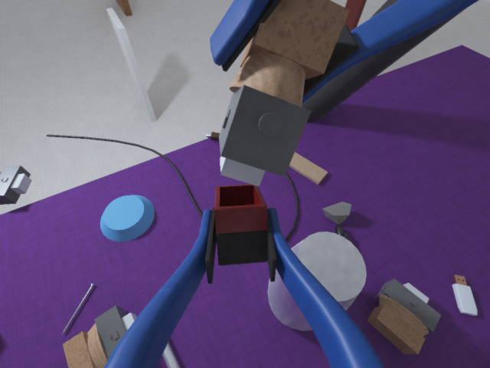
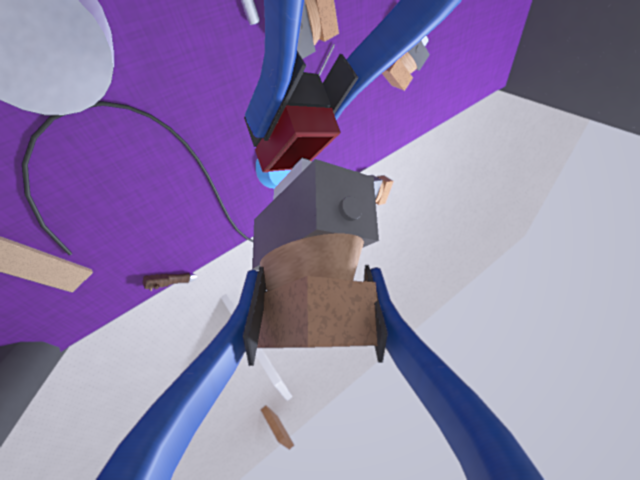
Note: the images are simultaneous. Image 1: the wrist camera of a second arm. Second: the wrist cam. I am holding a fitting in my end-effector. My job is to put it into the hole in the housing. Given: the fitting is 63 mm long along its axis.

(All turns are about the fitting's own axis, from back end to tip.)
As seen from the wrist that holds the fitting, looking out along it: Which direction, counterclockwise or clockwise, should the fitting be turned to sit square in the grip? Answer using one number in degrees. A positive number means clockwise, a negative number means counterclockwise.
-30
